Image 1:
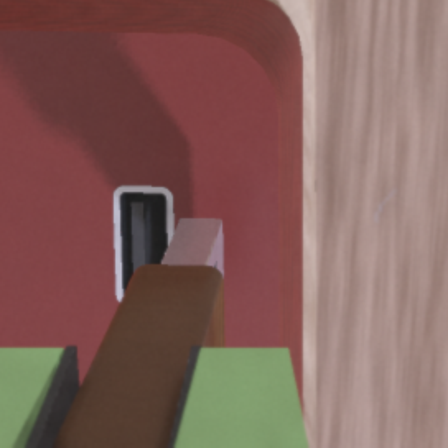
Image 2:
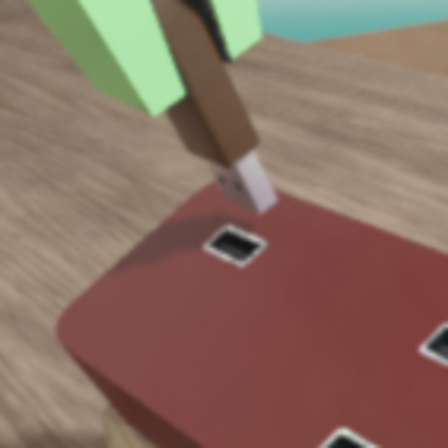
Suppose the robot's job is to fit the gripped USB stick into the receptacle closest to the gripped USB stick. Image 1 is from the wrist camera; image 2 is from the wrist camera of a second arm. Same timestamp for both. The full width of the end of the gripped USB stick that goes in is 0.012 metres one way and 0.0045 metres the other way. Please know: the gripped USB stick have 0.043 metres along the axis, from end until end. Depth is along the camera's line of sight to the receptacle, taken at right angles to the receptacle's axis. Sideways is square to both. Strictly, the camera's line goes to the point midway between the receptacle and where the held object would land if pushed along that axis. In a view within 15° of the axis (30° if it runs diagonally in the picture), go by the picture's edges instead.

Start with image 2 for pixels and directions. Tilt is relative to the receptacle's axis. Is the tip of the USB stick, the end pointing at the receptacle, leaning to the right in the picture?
No
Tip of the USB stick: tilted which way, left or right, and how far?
3° to the left
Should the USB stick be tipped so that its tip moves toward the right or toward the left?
Its tip should move toward the right.
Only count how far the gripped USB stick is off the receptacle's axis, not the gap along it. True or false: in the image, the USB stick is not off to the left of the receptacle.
True
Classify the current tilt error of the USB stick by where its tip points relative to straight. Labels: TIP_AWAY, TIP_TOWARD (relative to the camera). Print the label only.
TIP_AWAY
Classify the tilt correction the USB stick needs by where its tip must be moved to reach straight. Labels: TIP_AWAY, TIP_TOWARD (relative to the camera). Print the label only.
TIP_TOWARD
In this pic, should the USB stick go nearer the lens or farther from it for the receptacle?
Nearer
